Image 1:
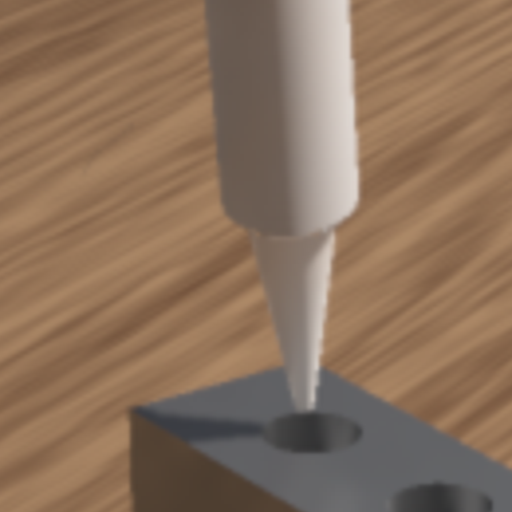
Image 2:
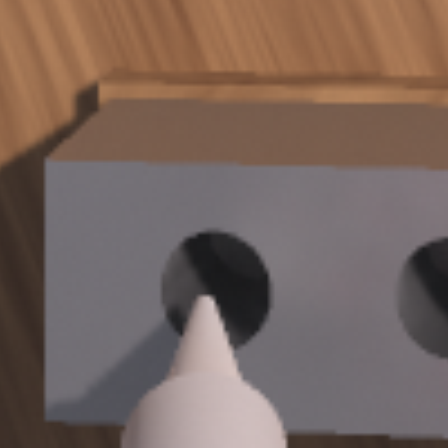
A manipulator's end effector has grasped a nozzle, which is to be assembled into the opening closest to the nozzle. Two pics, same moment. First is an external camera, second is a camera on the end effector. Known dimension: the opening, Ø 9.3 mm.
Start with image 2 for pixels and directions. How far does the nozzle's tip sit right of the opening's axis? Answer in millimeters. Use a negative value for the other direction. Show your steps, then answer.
Leading end at [204, 305], opening at [215, 291]
Gap along the axis ≈ 2.6 mm
Pushed straight in, it lands at [210, 296]
Its miss has a component of 5.4 px left
Scale that way ≈ 12.02 px/mm
Offset = 5.4 / 12.02 = 0.4 mm
=> -0.4

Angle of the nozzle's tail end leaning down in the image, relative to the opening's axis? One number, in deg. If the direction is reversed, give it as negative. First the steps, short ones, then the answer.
Leading end at [204, 305]
20 mm back along its center line: [204, 432]
If it were straight, that would be at [156, 380]
The difference has a component of 52.1 px down in the image
At about 14.64 px/mm, that's 52.1 / 14.64 = 3.6 mm
Its tail end leans asin(3.6 / 20) = 10° that way, so its leading end points up in the image
=> 10

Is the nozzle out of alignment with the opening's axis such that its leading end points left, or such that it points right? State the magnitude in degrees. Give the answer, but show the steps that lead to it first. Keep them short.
Leading end at [204, 305]
20 mm back along its center line: [204, 432]
If it were straight, that would be at [156, 380]
The difference has a component of 46.0 px right
At about 13.42 px/mm, that's 46.0 / 13.42 = 3.4 mm
Its tail end leans asin(3.4 / 20) = 10° that way, so its leading end points left
=> 10 degrees left

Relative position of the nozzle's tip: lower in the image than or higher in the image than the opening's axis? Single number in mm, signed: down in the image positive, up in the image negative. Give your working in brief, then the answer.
Leading end at [204, 305], opening at [215, 291]
Gap along the axis ≈ 2.6 mm
Pushed straight in, it lands at [210, 296]
Its miss has a component of 6.0 px down in the image
Scale that way ≈ 12.99 px/mm
Offset = 6.0 / 12.99 = 0.5 mm
=> 0.5
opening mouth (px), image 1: [311, 432]
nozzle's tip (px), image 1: [304, 406]
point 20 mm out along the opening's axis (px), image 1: [310, 228]
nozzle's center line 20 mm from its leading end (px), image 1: [291, 227]
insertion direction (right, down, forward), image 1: [-0.03, 0.91, 0.41]
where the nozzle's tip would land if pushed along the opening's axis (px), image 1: [304, 432]
